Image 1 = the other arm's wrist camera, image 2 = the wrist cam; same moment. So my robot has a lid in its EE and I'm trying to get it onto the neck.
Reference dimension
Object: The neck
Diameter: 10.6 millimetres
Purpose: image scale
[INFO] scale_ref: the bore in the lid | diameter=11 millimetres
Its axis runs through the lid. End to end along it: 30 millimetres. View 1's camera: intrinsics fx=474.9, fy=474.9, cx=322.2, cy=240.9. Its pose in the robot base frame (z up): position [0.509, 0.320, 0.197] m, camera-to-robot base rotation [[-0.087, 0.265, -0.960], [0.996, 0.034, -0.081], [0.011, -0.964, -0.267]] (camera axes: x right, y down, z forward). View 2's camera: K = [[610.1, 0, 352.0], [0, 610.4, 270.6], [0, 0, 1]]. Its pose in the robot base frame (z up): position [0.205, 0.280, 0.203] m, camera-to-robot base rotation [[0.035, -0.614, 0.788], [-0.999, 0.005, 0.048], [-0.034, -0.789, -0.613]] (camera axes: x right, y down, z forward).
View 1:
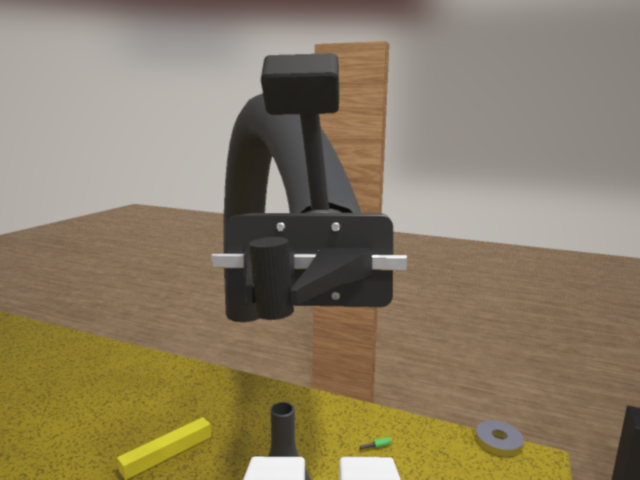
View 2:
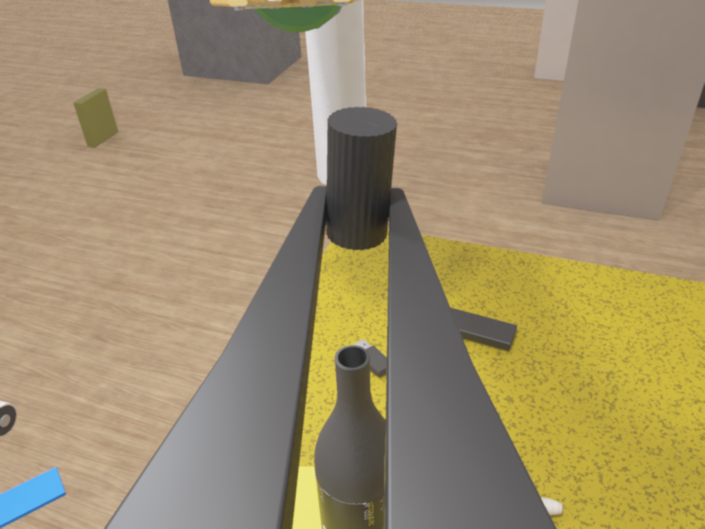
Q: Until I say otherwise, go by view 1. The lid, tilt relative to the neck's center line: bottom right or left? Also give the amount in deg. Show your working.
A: Bottom at (275, 312)
20 mm back along its center line: (270, 265)
If it were straight, that would be at (274, 265)
The difference has a component of 3.6 px left
At about 2.53 px/mm, that's 3.6 / 2.53 = 1.4 mm
Its rear end leans asin(1.4 / 20) = 4° that way, so its bottom points right
=> 4 degrees right

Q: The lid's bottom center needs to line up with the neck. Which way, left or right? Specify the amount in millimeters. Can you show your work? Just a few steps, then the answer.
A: Bottom at (275, 312), neck at (282, 408)
Gap along the axis ≈ 44.9 mm
Pushed straight on, it lands at (276, 407)
Its miss has a component of 5.9 px left
Scale that way ≈ 2.32 px/mm
Offset = 5.9 / 2.32 = 2.5 mm
=> 2.5 mm right
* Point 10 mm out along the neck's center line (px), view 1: (282, 388)
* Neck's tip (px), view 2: (352, 357)
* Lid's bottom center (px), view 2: (356, 232)
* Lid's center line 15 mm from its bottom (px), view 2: (359, 179)
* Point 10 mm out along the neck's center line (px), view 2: (350, 332)
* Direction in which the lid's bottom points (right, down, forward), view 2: [-0.04, 0.78, 0.62]
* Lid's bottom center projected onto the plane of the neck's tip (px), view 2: (361, 357)

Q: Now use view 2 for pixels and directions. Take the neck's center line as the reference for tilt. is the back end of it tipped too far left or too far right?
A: right
